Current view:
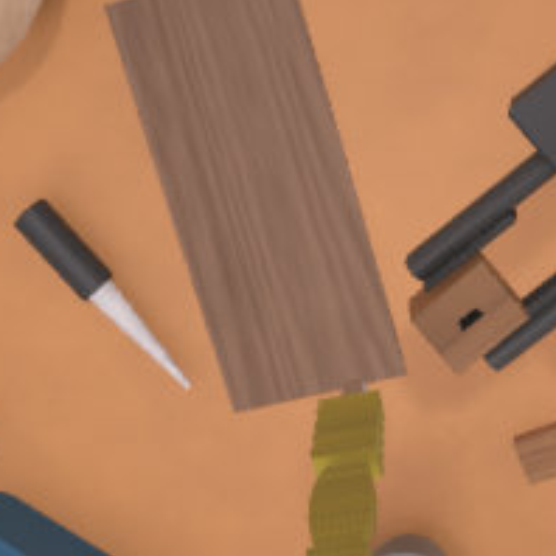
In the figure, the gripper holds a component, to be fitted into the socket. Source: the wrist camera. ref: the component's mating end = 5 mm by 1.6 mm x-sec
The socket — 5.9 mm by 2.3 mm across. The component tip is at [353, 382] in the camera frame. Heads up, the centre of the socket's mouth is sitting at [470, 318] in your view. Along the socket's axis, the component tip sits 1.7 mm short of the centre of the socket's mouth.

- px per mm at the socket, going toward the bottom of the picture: 4.9
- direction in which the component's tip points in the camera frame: [0.07, -0.41, 0.91]
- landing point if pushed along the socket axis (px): [354, 380]
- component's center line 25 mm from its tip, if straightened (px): [349, 414]
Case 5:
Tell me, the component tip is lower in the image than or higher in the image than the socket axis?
lower
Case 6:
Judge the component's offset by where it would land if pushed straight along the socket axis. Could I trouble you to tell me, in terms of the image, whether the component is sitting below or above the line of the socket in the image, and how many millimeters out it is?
Below, 13.1 mm
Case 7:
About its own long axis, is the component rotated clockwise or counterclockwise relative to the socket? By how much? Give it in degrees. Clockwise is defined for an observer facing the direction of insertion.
29.4° clockwise
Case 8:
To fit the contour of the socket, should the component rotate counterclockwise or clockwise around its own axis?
counterclockwise
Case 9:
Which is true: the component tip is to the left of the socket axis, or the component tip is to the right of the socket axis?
left
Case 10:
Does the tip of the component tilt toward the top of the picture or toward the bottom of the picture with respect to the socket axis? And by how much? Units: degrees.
7.9° up
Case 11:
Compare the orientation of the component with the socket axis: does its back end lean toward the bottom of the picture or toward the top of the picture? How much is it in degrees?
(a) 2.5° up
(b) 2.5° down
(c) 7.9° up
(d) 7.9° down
d
